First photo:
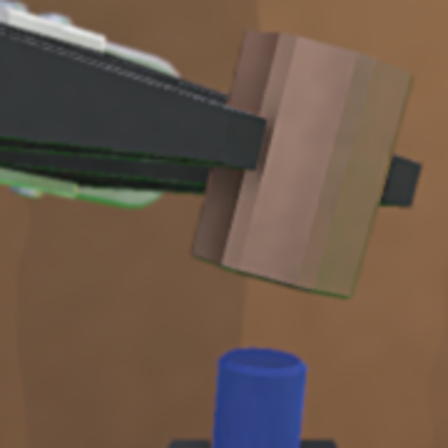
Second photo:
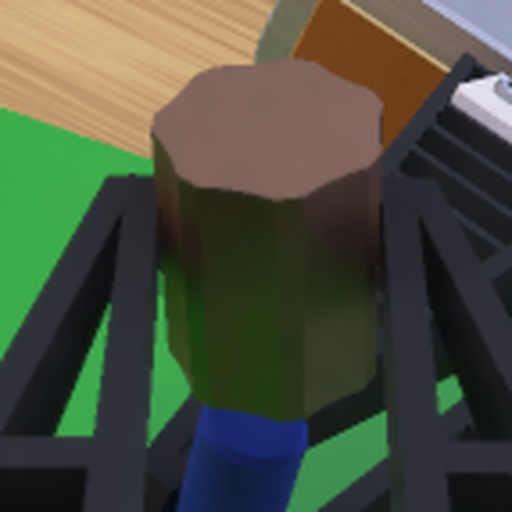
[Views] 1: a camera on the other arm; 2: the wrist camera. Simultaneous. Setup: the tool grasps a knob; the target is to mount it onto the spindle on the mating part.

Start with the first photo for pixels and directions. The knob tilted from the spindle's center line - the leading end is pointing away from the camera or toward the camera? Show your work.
If it were straight, the knob would be seen about 79° from end-on
It's seen about 87° from end-on
Its back end leans 87 - 79 = 8° away from the camera, so its leading end points toward the camera
Answer: toward
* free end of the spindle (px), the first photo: (263, 357)
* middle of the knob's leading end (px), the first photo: (271, 277)
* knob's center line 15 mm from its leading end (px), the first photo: (317, 104)
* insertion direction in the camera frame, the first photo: [-0.08, 0.93, 0.37]
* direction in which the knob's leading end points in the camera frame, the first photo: [-0.25, 0.94, 0.24]
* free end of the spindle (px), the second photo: (256, 421)
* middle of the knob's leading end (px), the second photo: (275, 348)
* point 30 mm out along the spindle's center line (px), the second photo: (350, 83)
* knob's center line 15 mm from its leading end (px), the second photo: (271, 176)
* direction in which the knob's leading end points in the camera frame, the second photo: [0.02, 0.76, 0.65]
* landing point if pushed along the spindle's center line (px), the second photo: (255, 420)
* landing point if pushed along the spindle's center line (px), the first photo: (264, 357)
